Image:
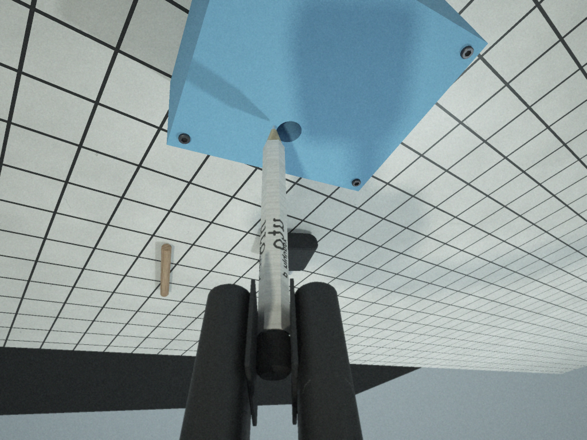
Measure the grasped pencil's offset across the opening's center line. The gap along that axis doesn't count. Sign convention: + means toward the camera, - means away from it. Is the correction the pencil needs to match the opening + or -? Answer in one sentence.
The correction is -.
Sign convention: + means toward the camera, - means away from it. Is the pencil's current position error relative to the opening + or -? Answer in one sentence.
The error is +.
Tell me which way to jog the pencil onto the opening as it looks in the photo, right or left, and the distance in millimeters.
Right, 5.3 millimeters
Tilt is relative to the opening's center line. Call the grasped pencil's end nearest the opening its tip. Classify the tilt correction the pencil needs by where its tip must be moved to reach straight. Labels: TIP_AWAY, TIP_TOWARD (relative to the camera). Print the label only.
TIP_TOWARD
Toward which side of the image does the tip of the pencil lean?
Right
